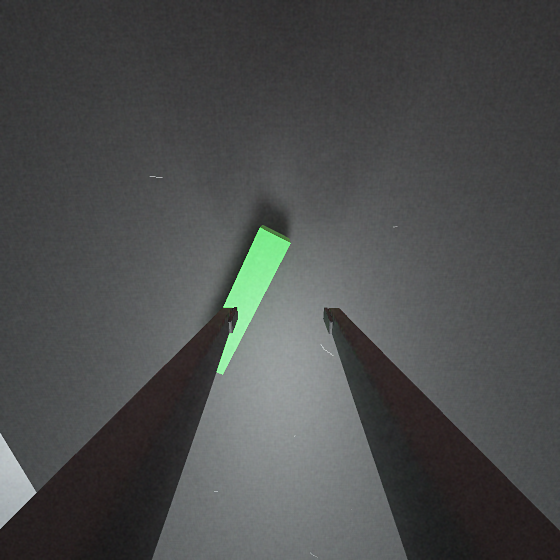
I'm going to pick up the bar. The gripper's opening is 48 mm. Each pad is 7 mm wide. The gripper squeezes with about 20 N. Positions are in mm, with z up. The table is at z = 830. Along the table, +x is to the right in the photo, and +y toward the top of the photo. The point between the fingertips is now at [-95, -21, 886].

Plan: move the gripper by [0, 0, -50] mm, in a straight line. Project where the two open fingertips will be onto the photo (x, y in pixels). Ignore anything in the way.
[250, 282] and [311, 283]

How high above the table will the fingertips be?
7 mm

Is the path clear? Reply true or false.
false

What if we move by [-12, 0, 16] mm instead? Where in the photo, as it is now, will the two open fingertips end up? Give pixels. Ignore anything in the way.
[208, 327] and [306, 328]

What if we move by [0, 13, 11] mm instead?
[232, 299] and [329, 299]
